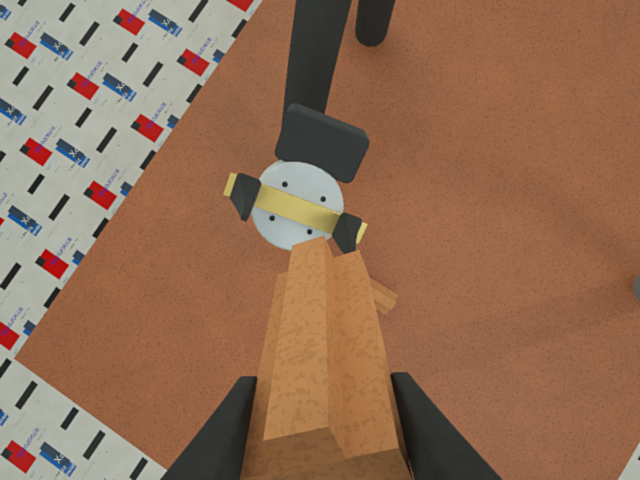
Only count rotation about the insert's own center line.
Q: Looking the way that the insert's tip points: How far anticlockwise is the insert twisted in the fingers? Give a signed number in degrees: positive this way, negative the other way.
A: +18
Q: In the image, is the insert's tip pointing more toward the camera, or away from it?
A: away
